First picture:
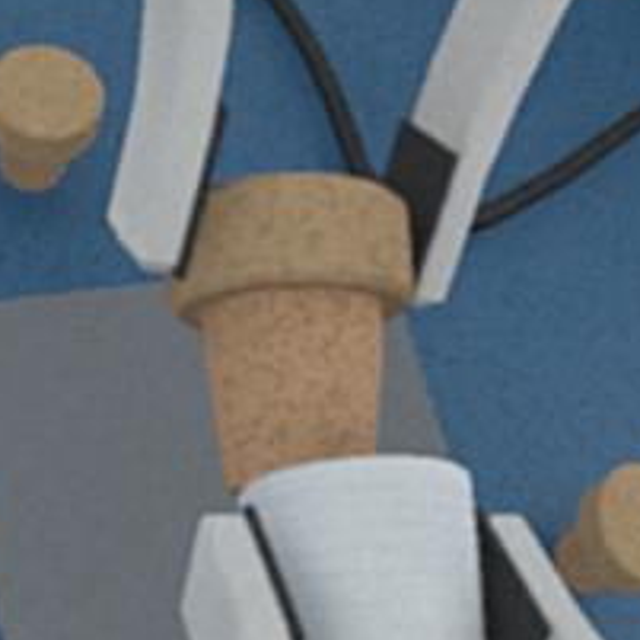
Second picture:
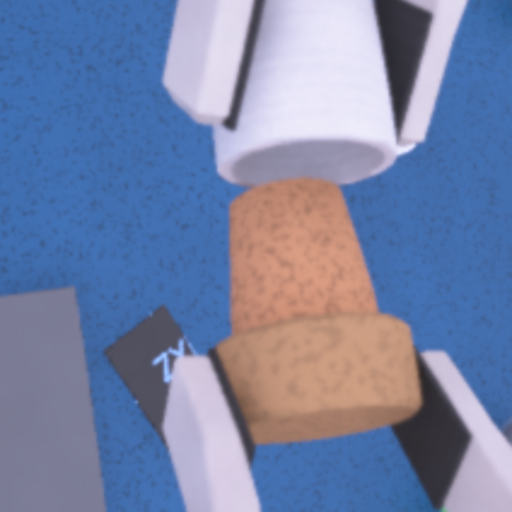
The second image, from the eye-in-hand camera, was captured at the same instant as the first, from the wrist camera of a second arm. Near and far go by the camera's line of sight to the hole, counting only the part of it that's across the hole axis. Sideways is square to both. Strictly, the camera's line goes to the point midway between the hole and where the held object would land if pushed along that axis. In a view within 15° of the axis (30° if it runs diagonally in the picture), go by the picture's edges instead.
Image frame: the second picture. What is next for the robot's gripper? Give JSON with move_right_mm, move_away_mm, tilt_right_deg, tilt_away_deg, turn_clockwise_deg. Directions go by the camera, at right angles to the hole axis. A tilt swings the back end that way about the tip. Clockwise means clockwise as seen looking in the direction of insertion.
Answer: {"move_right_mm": 3.9, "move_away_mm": -10.5, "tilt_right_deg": -5, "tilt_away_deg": 7, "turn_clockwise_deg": 0}
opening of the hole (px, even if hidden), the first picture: [354, 486]
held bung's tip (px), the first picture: [299, 490]
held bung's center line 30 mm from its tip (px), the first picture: [287, 242]
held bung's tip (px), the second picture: [285, 202]
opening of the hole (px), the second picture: [307, 165]
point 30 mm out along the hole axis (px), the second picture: [326, 382]
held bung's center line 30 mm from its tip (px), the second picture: [315, 399]
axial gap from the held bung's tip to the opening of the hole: 2.2 mm
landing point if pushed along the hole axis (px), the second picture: [283, 188]
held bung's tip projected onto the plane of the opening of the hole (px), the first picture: [300, 508]
